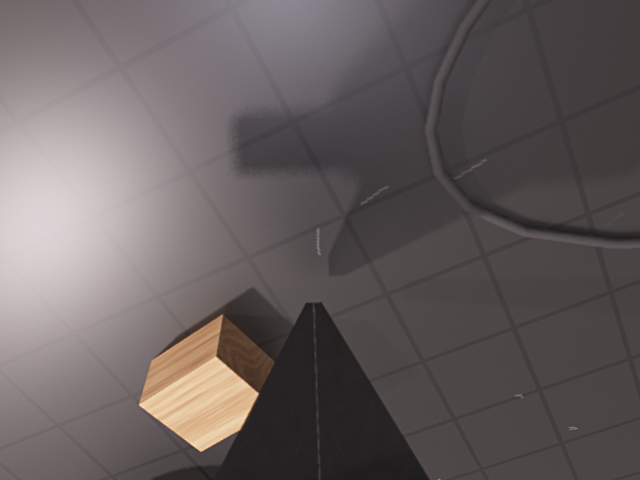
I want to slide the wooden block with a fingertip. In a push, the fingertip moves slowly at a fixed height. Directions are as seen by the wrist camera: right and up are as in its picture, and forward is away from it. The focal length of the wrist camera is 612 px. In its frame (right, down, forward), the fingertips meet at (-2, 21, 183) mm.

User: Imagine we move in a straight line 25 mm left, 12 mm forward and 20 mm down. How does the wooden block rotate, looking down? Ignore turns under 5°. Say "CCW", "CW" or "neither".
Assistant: neither

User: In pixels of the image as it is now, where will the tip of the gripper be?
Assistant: (235, 370)

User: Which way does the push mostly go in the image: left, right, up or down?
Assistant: left

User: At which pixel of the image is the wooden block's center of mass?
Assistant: (211, 383)
